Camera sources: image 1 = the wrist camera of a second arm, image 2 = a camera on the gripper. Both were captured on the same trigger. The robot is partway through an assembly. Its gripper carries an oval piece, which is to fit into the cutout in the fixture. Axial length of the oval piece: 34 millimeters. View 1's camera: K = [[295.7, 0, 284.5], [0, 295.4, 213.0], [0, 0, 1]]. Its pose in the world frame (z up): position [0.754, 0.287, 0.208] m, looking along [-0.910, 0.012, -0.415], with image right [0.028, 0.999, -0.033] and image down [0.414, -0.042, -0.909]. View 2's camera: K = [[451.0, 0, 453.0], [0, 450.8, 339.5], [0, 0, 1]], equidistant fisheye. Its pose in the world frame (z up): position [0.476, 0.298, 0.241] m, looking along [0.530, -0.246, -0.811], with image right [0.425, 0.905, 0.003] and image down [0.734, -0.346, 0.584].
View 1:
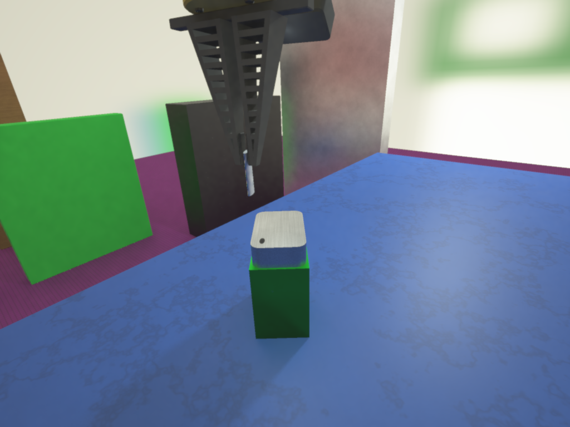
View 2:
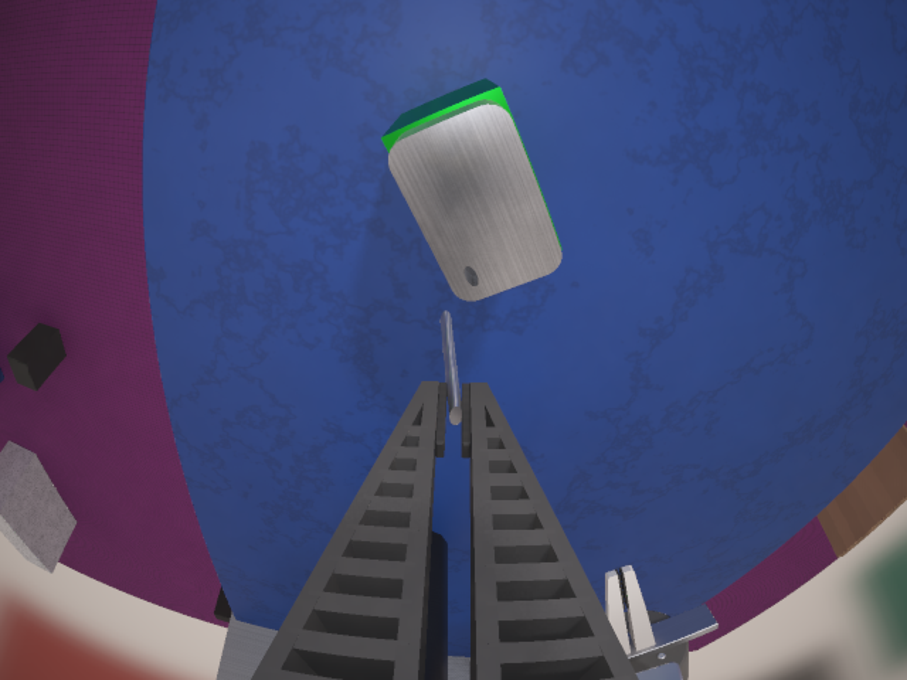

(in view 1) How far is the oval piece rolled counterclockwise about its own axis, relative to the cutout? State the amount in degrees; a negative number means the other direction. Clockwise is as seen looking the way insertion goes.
-24.7

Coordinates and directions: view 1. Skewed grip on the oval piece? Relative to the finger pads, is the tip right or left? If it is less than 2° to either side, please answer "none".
Left

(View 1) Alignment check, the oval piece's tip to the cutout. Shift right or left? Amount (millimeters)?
Right, 5.5 mm

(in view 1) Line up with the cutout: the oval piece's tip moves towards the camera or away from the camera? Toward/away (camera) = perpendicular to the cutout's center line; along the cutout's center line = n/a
Towards

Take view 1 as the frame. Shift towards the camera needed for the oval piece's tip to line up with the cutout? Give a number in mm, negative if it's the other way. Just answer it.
8.7

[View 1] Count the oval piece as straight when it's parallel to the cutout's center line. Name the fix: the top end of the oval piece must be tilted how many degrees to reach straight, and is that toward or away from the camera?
10.7 degrees away from the camera
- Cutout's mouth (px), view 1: (262, 240)
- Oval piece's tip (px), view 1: (251, 193)
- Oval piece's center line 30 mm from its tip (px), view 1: (247, 157)
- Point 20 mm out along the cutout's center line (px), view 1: (260, 218)
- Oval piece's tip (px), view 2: (445, 320)
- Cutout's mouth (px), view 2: (471, 276)
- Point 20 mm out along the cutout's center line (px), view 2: (473, 304)
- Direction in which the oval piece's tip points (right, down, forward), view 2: [-0.09, -0.71, 0.70]
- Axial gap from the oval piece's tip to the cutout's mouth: 37.2 mm
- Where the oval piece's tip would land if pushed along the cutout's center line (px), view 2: (446, 265)
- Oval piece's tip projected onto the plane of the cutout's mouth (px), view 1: (254, 236)

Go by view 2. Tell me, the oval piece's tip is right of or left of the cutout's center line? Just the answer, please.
Left

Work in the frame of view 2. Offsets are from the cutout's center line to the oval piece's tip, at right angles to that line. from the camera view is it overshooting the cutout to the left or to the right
to the left
